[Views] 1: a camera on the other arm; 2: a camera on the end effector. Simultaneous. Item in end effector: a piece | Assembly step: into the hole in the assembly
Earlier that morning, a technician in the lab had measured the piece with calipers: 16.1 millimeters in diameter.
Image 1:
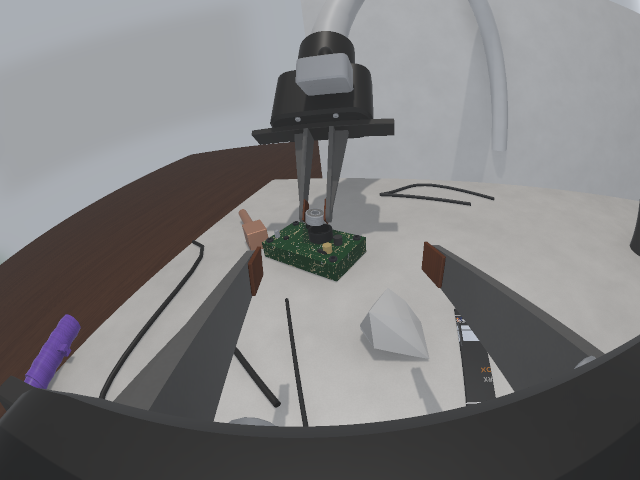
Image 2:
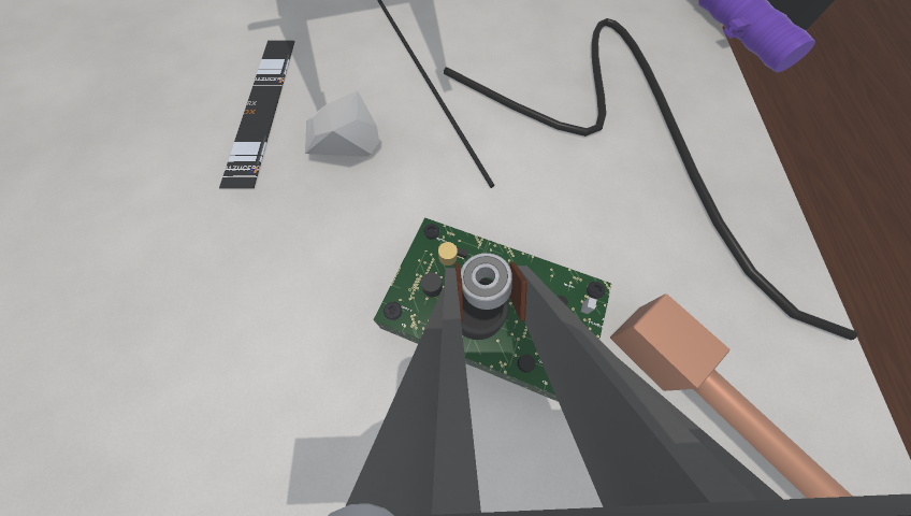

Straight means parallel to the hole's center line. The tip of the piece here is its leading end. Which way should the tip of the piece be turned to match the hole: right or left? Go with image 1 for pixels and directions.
Right
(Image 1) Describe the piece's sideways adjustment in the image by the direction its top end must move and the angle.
Left, 7.6°
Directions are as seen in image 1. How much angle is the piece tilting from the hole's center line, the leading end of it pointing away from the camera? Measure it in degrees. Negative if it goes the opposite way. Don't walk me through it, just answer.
5.7
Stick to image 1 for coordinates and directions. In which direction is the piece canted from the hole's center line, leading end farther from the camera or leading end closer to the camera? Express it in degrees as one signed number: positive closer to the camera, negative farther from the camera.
-5.7
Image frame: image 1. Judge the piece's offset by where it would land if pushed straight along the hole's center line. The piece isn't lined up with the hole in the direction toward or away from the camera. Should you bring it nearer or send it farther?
Farther
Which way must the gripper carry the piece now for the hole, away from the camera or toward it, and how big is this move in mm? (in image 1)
Away from the camera, 3.0 mm.
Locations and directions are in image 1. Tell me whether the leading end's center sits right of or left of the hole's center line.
Left
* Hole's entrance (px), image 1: (319, 228)
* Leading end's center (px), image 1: (315, 221)
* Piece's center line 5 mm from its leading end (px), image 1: (315, 215)
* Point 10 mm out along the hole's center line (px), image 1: (318, 217)
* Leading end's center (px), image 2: (487, 285)
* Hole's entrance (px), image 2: (479, 304)
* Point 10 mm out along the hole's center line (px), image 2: (481, 295)
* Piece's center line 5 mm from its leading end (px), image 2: (486, 279)
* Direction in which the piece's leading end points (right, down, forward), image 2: [0.15, 0.45, 0.88]
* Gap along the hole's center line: 8.8 mm
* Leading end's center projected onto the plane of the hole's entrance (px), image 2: (484, 294)
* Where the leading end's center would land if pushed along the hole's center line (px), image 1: (316, 230)
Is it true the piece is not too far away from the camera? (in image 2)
No
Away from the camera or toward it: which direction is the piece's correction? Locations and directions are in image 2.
Toward the camera.
